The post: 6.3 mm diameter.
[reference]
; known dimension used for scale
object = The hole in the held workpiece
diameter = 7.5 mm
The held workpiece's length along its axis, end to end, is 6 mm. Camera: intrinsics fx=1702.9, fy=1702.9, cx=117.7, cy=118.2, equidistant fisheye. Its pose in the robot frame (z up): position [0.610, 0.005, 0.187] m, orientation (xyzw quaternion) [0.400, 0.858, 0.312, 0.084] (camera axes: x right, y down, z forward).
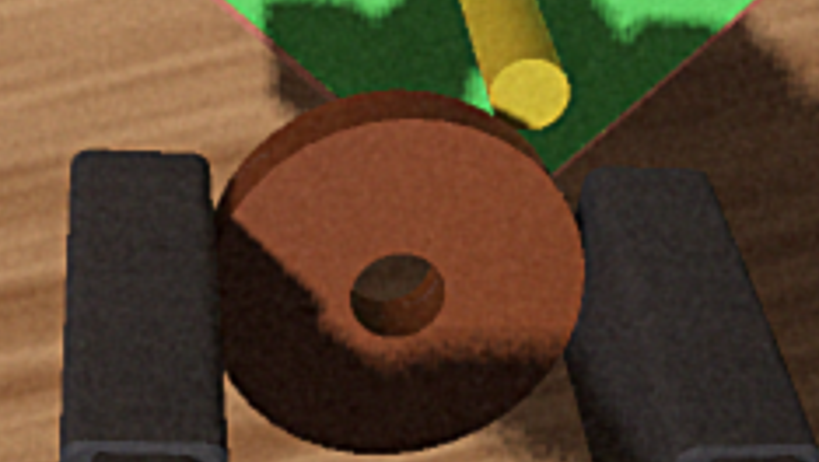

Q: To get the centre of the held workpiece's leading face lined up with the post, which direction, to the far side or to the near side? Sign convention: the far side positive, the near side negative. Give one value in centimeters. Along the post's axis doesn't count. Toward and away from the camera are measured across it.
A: -1.02

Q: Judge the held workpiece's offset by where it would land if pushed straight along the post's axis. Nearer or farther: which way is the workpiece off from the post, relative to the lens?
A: Farther

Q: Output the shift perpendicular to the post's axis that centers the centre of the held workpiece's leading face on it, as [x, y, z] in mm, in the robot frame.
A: [-17.2, -1.4, -0.3]

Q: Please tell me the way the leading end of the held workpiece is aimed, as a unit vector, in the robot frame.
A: [0.12, 0.24, -0.96]

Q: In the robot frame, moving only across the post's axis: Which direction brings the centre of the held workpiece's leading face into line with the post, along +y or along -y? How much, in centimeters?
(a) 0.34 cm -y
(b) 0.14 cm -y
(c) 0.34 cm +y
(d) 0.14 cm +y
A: b

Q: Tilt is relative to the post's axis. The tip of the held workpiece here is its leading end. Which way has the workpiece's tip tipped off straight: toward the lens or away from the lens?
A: Away from the lens, by 4.9°.

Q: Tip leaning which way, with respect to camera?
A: Away from the camera.

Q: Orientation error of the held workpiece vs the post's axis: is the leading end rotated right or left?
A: left

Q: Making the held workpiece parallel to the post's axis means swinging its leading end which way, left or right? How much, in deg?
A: right, 4.9 degrees

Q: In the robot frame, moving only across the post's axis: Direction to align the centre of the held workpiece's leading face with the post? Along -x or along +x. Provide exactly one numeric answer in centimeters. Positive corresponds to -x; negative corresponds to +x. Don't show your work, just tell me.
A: +1.72
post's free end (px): (529, 95)
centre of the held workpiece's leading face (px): (386, 259)
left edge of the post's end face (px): (490, 104)
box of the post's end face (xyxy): [489, 59, 568, 130]
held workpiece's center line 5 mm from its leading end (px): (395, 289)
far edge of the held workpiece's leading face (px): (424, 407)
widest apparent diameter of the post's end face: 80 px
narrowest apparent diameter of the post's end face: 70 px
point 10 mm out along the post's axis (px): (550, 160)
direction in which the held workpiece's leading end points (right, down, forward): [0.00, -0.39, 0.92]
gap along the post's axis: 0.28 cm
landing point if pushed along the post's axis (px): (383, 240)
